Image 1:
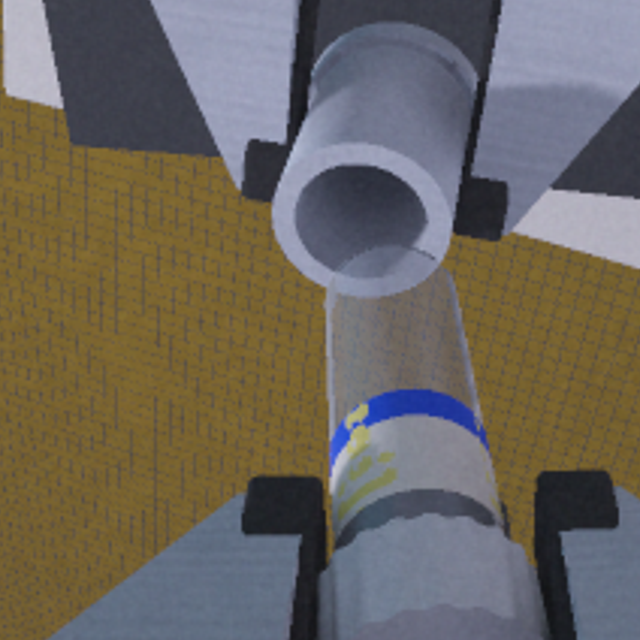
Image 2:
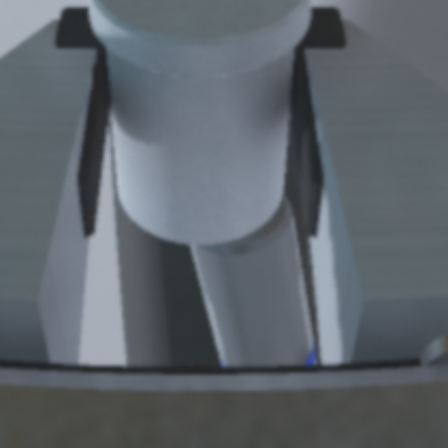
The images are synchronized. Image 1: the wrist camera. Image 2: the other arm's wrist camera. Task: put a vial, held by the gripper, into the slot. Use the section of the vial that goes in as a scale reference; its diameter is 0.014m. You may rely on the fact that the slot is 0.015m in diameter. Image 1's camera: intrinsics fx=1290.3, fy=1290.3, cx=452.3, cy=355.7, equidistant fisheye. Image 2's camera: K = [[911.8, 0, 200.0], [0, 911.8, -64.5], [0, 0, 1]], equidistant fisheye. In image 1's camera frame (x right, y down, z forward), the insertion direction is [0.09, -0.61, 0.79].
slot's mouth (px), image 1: (360, 222)
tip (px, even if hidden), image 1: (390, 298)
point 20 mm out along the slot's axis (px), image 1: (330, 330)
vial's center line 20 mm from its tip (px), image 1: (403, 406)
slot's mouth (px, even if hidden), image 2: (200, 182)
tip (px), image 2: (238, 213)
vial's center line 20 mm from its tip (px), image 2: (259, 313)
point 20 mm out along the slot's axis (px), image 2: (200, 283)
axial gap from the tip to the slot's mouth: 8.8 mm
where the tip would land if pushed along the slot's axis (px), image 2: (239, 165)
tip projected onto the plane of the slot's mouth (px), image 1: (400, 253)
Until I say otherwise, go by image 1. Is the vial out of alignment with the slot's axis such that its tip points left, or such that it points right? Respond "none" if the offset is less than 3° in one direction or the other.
left
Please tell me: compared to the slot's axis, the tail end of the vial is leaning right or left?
right
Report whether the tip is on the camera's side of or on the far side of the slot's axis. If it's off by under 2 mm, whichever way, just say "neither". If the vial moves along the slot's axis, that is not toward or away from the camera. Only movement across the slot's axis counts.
far side
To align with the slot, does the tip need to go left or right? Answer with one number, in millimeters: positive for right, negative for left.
-5.2
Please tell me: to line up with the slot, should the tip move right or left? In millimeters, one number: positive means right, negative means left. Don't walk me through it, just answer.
-5.2
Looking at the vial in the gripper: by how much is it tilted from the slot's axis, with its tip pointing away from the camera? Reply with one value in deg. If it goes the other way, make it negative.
7
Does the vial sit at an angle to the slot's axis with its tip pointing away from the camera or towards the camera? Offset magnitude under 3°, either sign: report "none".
away
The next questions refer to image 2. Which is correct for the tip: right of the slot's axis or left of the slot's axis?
right
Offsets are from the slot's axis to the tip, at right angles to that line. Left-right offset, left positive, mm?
-4.8 mm
